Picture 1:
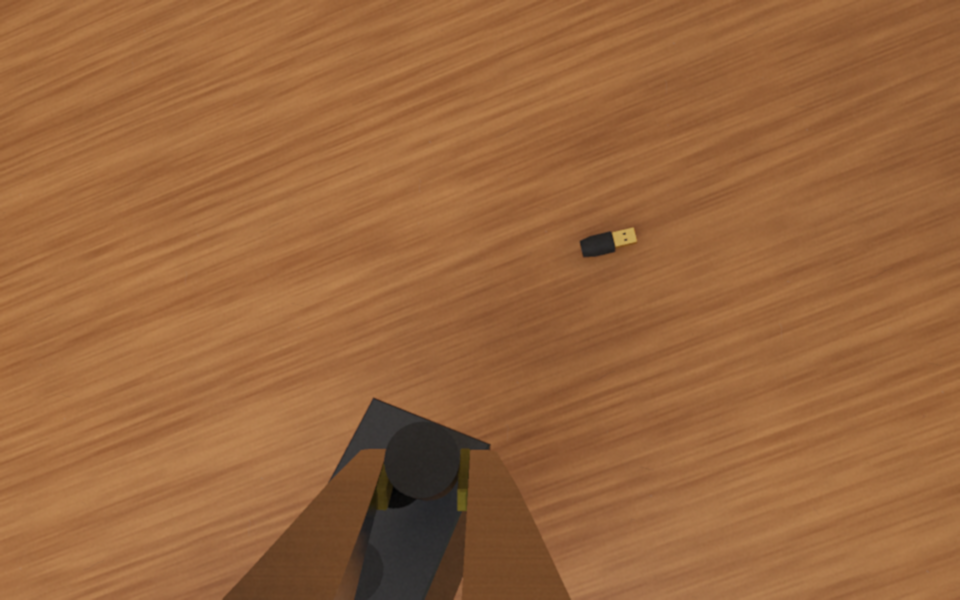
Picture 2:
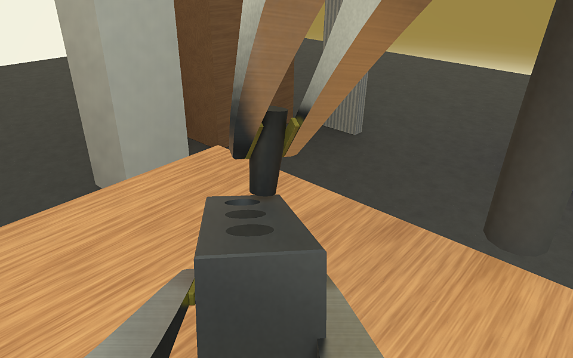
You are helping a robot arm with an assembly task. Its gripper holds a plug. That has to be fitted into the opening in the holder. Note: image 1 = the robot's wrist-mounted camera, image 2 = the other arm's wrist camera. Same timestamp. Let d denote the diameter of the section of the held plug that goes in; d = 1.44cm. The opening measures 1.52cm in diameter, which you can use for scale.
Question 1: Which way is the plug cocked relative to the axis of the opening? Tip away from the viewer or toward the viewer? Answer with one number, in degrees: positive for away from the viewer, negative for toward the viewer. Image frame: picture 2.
+11

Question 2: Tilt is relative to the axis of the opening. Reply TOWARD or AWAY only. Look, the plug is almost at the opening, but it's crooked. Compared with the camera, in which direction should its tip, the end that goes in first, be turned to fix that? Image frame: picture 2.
TOWARD

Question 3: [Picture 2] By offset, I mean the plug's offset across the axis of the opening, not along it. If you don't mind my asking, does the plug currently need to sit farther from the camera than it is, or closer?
closer

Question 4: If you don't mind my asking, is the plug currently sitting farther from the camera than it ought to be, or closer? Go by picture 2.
farther

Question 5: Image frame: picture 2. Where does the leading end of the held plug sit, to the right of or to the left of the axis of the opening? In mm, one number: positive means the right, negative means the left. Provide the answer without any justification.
+8.9

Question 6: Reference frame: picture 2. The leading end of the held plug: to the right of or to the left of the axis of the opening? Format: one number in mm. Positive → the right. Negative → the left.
+8.9

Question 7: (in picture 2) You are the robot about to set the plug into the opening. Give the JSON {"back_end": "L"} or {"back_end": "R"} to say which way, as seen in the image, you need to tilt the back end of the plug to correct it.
{"back_end": "L"}

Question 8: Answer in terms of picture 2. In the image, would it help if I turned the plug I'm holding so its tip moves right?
Yes
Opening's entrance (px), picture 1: [396, 479]
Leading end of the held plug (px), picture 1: [433, 475]
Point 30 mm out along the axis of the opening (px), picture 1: [382, 439]
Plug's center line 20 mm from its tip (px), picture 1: [427, 467]
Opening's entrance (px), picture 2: [242, 202]
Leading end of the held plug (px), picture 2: [262, 191]
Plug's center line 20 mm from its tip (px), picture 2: [266, 147]
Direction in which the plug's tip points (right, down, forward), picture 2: [-0.10, 0.94, 0.31]
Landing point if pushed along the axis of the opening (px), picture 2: [262, 200]
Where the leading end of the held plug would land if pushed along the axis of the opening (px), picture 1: [434, 479]
